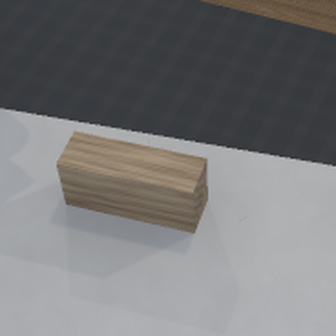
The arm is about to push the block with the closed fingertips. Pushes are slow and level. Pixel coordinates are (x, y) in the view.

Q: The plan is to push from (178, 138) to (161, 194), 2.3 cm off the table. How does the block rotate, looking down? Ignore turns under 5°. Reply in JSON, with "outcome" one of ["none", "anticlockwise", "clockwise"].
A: {"outcome": "clockwise"}
